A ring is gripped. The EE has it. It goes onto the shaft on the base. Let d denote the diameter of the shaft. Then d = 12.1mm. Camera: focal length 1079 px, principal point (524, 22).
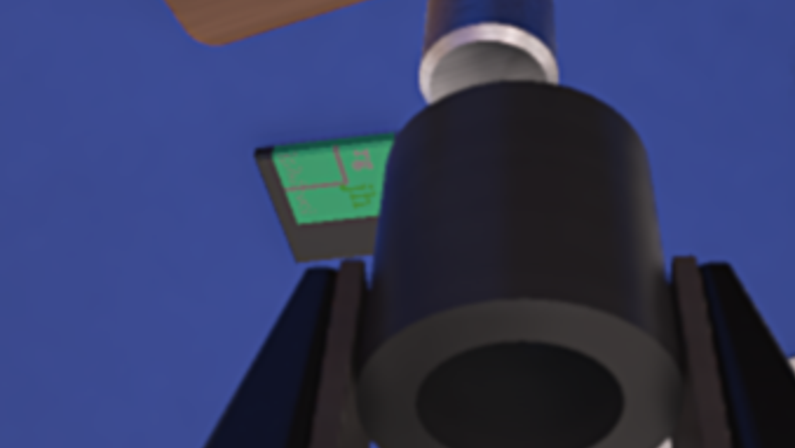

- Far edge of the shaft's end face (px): (489, 131)
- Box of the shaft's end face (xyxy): [429, 39, 548, 130]

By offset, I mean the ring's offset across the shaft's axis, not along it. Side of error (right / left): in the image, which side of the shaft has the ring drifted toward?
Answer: Right

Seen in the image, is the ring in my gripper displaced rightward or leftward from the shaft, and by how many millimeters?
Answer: Rightward, 2 mm
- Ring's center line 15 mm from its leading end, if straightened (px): (519, 337)
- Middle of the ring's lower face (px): (517, 179)
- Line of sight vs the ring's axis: 44.7 degrees
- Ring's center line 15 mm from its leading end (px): (519, 337)
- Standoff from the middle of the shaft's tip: 11 mm
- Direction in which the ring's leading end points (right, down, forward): [-0.01, -0.59, 0.80]
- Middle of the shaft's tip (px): (489, 86)

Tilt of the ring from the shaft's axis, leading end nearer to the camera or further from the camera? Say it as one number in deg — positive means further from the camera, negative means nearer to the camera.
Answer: 0.0

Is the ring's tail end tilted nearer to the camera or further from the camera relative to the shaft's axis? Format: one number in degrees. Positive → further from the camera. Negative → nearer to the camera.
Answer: 0.0
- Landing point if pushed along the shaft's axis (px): (516, 86)
